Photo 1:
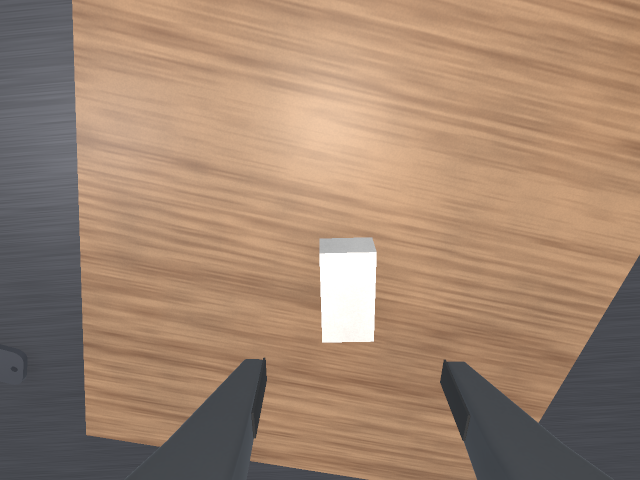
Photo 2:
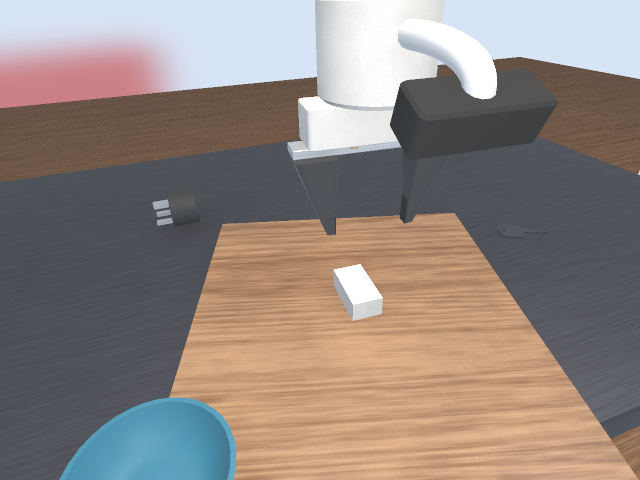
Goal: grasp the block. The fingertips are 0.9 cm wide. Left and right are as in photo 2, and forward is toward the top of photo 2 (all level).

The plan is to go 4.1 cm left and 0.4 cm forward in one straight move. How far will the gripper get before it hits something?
All the way
